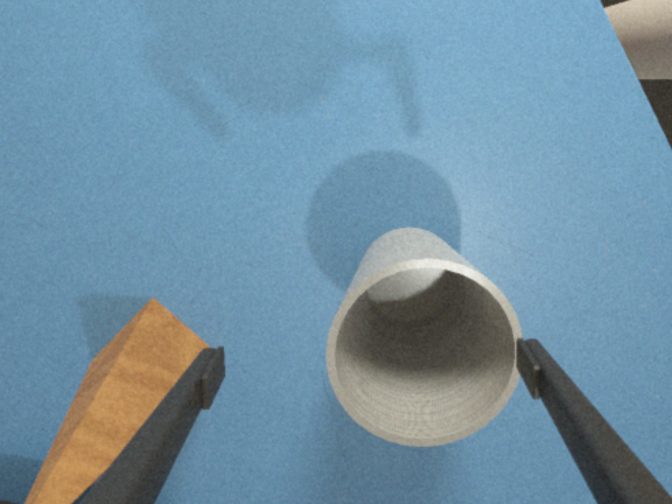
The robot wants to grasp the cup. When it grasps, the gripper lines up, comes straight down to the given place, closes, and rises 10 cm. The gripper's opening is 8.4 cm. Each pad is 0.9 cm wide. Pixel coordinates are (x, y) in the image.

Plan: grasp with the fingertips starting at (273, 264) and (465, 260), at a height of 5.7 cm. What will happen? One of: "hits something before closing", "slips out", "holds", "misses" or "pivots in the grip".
hits something before closing
